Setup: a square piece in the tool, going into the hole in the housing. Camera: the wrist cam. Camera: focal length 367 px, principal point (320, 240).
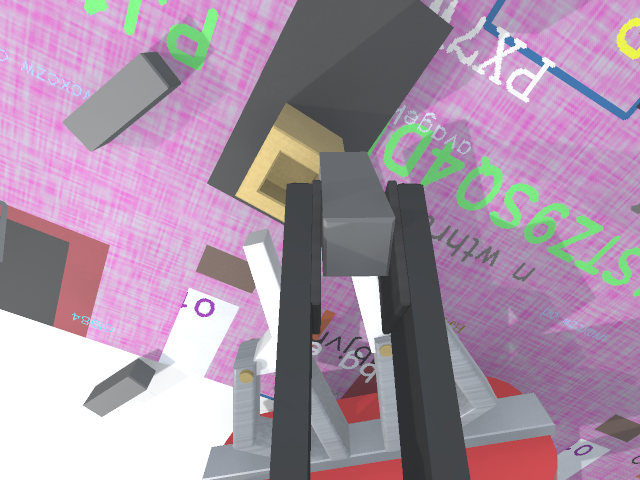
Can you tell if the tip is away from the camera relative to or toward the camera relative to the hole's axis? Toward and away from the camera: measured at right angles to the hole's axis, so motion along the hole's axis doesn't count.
Toward

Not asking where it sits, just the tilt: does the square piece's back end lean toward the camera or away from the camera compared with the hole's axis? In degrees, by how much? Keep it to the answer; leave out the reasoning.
Away, 1°

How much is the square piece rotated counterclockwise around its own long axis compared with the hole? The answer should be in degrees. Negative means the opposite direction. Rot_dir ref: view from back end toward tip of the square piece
32

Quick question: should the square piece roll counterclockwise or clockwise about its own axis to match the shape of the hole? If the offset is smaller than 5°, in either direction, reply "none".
Clockwise

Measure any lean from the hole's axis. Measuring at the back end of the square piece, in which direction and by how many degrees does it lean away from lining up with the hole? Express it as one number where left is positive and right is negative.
-2°

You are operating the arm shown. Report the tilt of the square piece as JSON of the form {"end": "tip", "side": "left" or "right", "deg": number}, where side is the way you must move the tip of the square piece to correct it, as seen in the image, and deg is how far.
{"end": "tip", "side": "right", "deg": 2}

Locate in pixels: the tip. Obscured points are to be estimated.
(342, 173)

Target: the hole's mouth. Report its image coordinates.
(290, 184)

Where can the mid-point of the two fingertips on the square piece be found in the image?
(350, 207)

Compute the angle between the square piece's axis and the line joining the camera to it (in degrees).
21°

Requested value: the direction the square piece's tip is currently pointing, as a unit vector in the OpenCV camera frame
[-0.02, -0.51, 0.86]

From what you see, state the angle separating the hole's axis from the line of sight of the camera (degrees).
21°

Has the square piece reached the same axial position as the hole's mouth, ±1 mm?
Yes

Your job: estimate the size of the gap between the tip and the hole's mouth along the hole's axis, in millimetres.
0 mm

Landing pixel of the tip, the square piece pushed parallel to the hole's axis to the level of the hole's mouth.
(341, 173)

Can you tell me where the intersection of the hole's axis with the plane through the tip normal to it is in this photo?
(290, 184)

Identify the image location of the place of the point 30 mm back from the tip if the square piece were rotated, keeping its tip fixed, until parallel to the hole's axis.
(350, 240)

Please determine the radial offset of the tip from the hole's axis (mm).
12 mm
